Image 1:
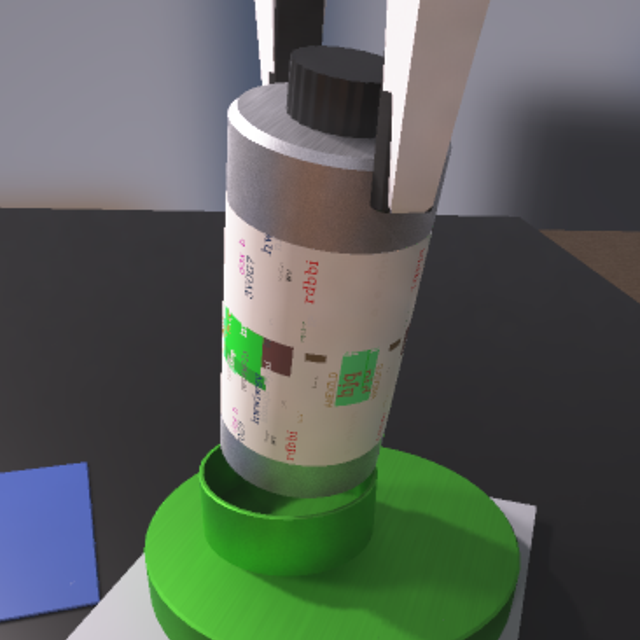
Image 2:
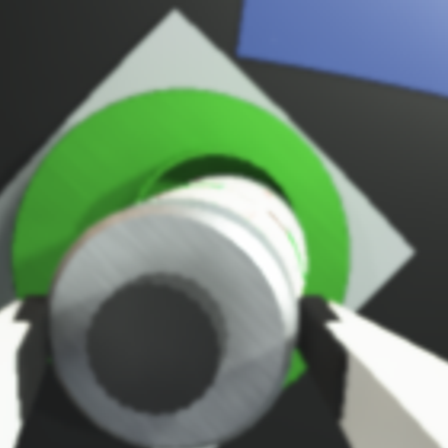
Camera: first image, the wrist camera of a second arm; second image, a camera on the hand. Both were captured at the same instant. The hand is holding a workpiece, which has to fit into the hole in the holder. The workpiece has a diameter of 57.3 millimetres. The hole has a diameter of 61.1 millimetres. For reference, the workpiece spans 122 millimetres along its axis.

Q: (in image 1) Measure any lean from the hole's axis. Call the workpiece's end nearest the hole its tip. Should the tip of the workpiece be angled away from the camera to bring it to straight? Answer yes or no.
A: no
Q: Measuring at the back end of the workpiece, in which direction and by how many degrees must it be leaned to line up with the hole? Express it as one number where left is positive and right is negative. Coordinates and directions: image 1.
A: +5°
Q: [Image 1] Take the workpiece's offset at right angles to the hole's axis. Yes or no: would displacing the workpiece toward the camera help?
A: Yes
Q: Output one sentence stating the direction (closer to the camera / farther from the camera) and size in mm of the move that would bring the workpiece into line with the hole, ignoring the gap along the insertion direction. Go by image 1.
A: Move it 5.5 mm closer to the camera.
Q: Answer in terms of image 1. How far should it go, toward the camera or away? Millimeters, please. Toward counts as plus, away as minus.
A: +5.5 mm
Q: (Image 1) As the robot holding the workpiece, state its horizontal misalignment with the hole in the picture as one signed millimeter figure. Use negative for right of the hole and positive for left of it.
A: -4.0 mm
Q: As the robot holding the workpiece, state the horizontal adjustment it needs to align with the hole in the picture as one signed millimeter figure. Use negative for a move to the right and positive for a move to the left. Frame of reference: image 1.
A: +4.0 mm
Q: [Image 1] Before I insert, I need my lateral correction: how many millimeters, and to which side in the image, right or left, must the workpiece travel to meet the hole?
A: 4.0 mm, left
